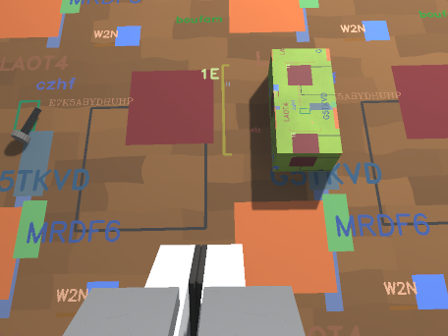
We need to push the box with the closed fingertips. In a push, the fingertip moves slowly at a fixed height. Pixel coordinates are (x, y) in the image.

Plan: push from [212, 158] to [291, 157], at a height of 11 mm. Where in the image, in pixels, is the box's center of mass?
[301, 109]

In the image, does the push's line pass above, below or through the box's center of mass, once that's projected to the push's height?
Below it

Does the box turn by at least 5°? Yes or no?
Yes
